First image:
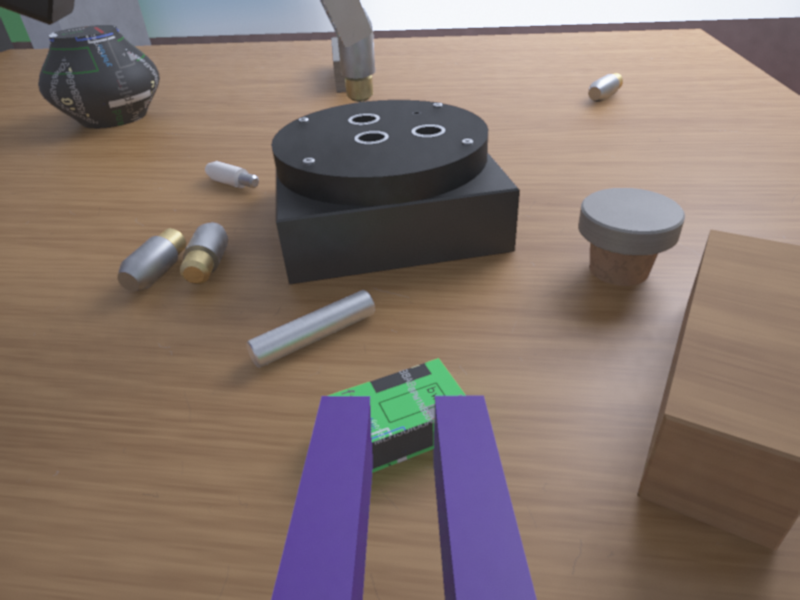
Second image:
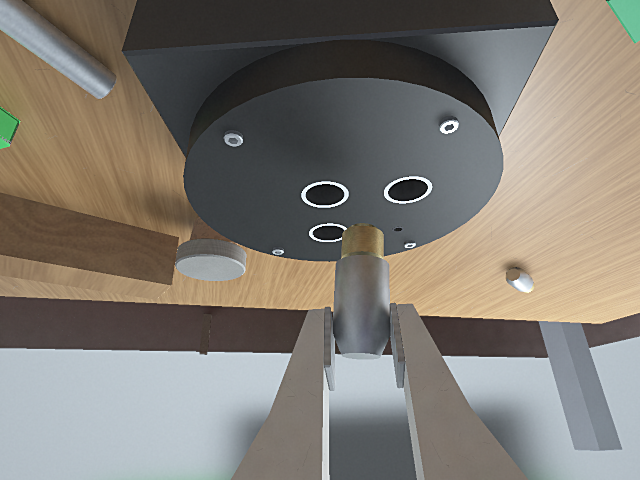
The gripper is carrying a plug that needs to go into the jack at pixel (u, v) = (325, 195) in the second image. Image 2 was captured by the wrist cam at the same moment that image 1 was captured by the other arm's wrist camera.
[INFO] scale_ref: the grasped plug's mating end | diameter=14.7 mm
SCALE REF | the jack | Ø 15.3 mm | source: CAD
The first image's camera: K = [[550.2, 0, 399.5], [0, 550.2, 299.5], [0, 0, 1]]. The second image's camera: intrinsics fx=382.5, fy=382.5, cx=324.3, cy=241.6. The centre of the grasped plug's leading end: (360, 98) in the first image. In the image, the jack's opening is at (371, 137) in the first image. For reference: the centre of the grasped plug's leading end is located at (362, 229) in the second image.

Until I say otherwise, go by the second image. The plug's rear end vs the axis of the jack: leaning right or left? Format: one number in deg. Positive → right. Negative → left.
-4.9
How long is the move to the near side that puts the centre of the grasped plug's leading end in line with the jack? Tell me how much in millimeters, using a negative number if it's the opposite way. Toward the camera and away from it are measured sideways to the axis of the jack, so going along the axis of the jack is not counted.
-3
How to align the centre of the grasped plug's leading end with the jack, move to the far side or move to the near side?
Far side
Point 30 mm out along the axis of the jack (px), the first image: (366, 80)
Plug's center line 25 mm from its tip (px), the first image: (356, 50)
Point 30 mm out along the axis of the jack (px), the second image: (327, 266)
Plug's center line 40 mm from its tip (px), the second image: (361, 342)
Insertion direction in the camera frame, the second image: [-0.03, -0.90, 0.44]
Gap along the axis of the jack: 18 mm
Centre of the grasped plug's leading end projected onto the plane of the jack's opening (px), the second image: (359, 189)
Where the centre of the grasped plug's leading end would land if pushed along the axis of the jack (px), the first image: (363, 130)
